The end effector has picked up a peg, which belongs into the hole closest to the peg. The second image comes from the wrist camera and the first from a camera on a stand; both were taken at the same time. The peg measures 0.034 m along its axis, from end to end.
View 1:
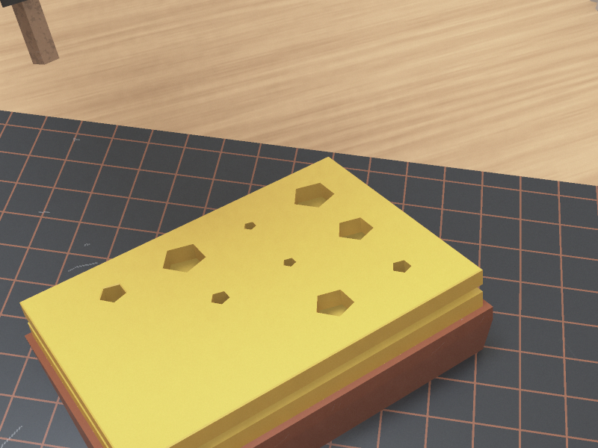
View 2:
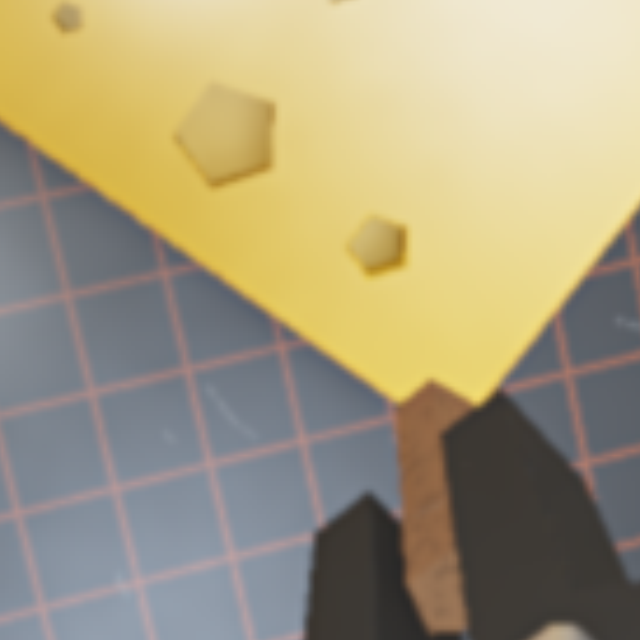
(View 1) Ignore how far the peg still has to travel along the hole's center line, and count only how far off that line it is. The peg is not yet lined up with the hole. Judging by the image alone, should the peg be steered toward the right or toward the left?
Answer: Toward the left

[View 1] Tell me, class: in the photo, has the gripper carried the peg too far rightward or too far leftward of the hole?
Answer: It has carried it too far rightward.

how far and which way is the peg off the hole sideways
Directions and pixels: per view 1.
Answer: 2.4 mm right

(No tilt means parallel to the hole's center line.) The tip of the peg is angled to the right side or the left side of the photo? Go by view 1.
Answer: It is angled to the right side.

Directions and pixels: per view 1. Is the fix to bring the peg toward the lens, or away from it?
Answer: Toward the lens, 2.8 mm.

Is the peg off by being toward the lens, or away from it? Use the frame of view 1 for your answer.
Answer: Away from the lens, 2.8 mm.

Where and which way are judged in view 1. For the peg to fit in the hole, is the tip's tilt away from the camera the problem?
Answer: No
